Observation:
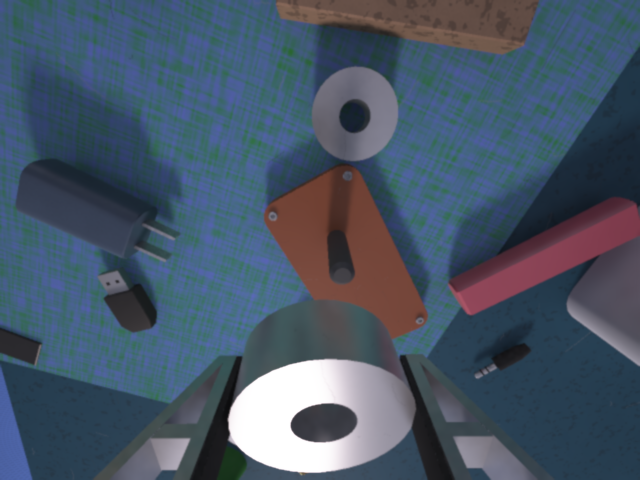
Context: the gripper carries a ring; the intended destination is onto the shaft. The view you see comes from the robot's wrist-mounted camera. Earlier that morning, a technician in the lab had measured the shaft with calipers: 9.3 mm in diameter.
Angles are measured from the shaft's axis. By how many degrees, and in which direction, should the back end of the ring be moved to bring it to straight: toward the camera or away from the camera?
5.7°, toward the camera
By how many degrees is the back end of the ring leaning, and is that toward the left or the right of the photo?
2.9°, toward the right.
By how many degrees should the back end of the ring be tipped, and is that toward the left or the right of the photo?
2.9°, toward the left.
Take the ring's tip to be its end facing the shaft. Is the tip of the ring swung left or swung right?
It's swung left.
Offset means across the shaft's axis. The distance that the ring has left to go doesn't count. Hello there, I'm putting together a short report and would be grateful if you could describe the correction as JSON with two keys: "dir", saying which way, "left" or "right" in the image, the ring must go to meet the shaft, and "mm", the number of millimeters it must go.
{"dir": "right", "mm": 8.2}
